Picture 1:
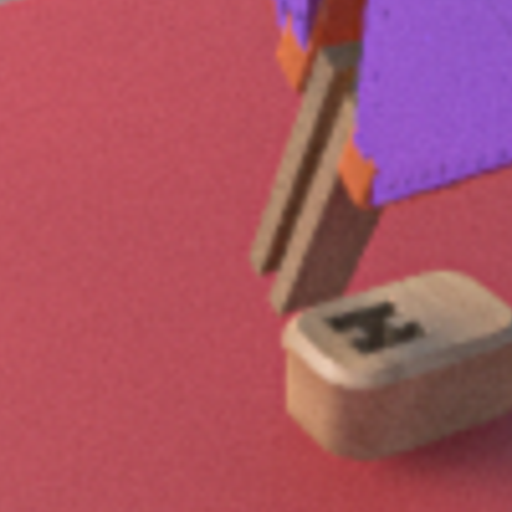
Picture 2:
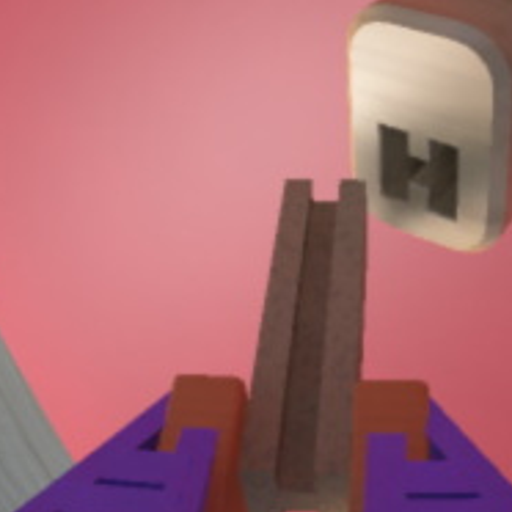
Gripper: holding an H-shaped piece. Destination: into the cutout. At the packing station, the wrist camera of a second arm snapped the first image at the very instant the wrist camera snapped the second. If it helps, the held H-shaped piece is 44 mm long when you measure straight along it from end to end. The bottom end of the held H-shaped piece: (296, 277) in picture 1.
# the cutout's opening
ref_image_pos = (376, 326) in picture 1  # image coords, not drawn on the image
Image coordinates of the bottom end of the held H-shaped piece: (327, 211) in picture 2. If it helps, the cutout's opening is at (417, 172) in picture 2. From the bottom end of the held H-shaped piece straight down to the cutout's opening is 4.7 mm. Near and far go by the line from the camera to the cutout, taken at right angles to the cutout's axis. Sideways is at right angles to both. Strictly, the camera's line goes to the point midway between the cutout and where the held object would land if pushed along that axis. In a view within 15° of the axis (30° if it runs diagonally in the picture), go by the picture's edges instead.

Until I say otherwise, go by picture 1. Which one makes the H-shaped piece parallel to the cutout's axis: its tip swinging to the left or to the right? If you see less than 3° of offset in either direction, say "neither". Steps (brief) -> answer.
Tip at (296, 277)
20 mm back along its center line: (329, 195)
If it were straight, that would be at (292, 146)
The difference has a component of 37.6 px to the right
At about 7.65 px/mm, that's 37.6 / 7.65 = 4.9 mm
Its tail end leans asin(4.9 / 20) = 14° that way, so its tip points to the left
Answer: right
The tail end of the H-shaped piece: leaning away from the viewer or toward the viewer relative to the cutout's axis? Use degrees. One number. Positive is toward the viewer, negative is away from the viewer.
+28
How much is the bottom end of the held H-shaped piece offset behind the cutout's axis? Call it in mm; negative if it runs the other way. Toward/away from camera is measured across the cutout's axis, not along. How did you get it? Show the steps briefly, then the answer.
Picture 1: tip at (296, 277), cutout at (376, 326)
Picture 2: tip at (327, 211), cutout at (417, 172)
Let g be the gap along the axis, d the offset away from picture 1's camera, and s the offset to the right in picture 1
s ≈ -11.3 mm
In picture 1 it looks 6.8 mm out along the axis: 0.85 g + 0.52 d + 0.02 s = 6.8
In picture 2 it looks -4.7 mm across the axis (right is positive): -1.0 d - 0.08 s = -4.7
Solving: g = 4.8 mm, d = 5.6 mm
Answer: +5.6
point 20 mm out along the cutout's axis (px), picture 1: (378, 197)
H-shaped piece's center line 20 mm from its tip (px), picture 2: (316, 323)
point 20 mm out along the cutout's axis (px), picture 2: (324, 266)
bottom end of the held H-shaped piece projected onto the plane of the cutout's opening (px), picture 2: (348, 192)
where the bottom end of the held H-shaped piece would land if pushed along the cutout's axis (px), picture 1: (296, 306)
